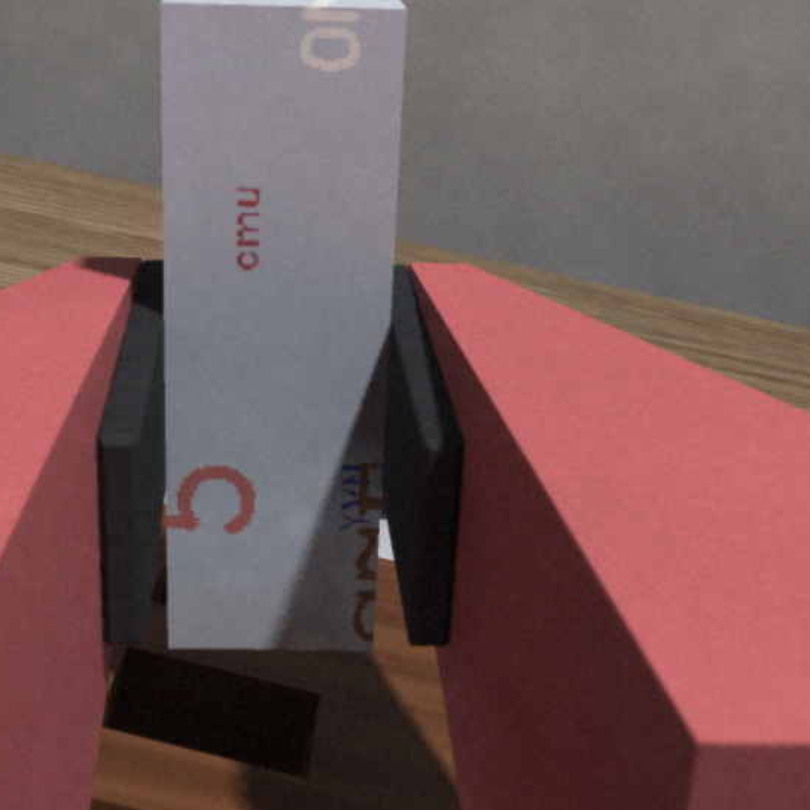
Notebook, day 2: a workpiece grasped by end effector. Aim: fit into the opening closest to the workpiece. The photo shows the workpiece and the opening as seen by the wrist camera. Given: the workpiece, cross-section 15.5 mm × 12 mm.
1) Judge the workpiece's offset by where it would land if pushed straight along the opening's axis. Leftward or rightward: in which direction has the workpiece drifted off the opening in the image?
Rightward

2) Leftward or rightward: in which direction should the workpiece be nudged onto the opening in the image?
Leftward

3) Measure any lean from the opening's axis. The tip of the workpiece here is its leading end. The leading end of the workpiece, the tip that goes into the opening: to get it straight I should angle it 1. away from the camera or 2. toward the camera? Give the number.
2

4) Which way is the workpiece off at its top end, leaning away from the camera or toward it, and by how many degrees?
Toward the camera, 5°

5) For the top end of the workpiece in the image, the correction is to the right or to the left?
right

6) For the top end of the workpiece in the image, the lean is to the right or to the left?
left

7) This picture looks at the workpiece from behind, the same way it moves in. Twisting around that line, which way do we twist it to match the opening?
Clockwise.

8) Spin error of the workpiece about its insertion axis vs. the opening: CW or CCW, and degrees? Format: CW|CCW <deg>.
CCW 7

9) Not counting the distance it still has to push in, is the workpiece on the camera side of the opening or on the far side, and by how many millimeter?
On the far side, 2.7 mm.

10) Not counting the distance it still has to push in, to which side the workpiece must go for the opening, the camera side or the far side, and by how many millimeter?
To the camera side, 2.7 mm.

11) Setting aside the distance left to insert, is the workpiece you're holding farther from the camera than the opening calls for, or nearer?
Farther
